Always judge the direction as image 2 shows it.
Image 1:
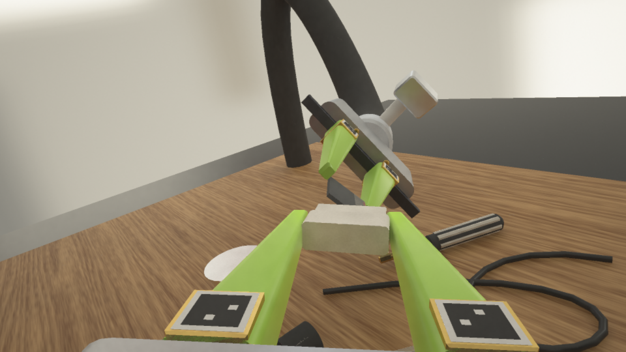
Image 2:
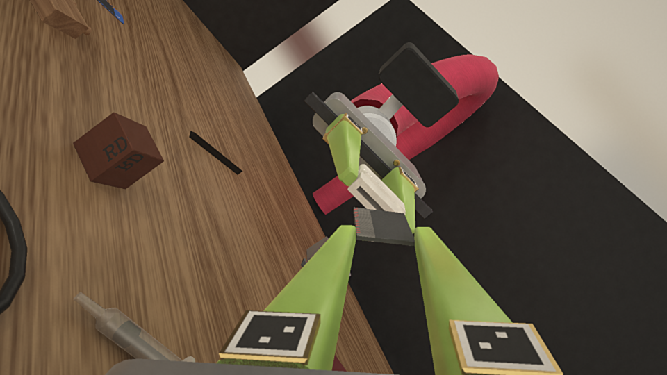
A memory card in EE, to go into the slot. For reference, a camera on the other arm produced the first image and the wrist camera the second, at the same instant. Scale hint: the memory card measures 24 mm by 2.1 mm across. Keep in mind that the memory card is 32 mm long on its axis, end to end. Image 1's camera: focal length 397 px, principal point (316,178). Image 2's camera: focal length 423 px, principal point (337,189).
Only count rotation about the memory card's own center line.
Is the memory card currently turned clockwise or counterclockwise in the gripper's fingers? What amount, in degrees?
8.3 deg clockwise
